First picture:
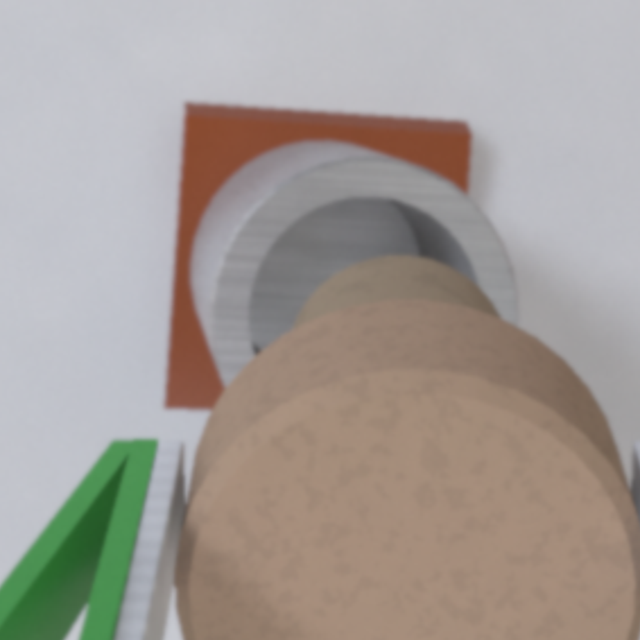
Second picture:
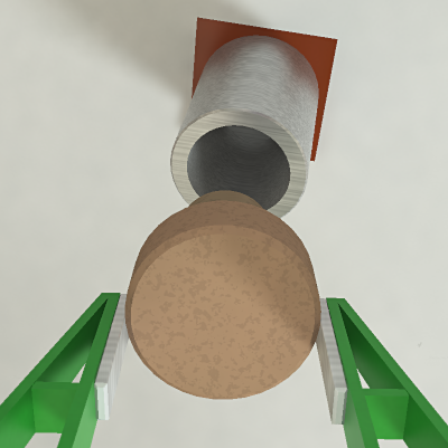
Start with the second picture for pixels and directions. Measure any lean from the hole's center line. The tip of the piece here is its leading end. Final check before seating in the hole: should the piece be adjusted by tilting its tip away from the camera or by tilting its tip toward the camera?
It should be adjusted by tilting its tip 16° toward the camera.
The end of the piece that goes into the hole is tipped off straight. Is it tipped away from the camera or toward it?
away
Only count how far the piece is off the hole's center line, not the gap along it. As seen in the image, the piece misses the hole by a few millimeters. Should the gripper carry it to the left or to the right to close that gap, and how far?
To the left, 0.6 mm
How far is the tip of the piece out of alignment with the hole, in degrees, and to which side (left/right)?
5 degrees, left
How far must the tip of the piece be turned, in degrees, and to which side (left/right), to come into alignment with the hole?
5 degrees, right
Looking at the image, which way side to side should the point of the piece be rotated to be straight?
Right
